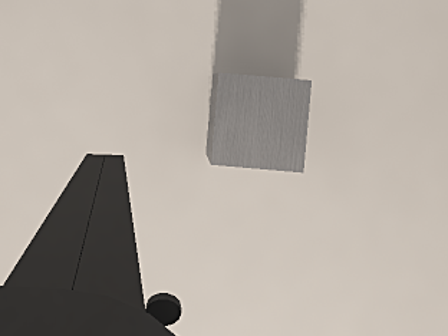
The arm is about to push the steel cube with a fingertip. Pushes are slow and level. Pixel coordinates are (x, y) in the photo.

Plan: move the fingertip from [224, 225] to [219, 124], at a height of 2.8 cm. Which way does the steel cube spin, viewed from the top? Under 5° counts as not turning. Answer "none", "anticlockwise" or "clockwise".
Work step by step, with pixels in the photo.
In the photo, it goes mostly up.
The center of mass is at [254, 119].
The push's line passes left of the center of mass.
Pushing up, left of the center of mass, turns it clockwise.
Answer: clockwise
